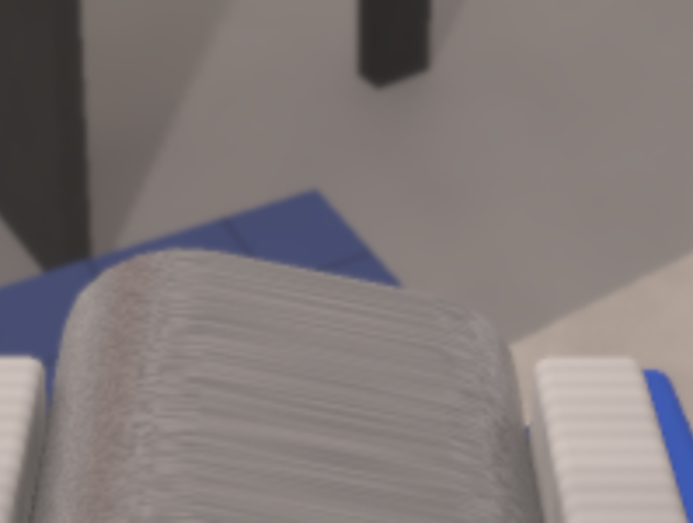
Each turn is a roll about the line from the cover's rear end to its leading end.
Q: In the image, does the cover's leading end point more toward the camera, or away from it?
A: Away
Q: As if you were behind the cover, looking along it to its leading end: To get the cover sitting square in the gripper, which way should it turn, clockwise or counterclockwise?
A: Counterclockwise
